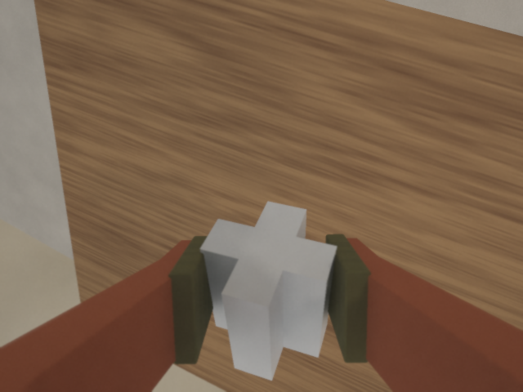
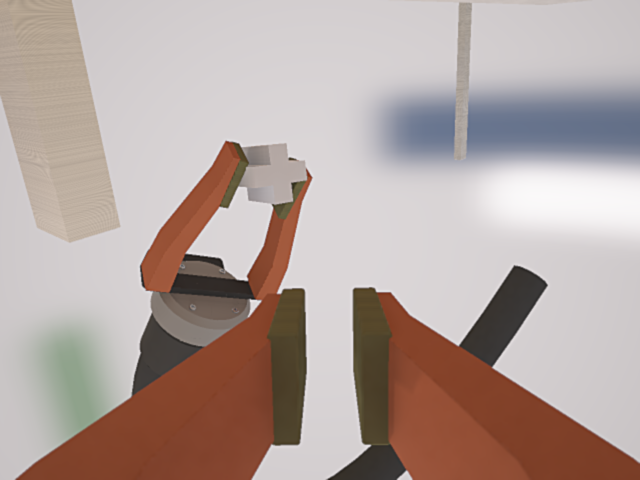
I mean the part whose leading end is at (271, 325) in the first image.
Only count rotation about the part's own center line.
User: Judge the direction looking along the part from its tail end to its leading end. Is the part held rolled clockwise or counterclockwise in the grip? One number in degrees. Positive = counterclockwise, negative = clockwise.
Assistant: -19
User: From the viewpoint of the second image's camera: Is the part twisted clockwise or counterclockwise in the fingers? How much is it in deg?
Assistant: 19 degrees counterclockwise
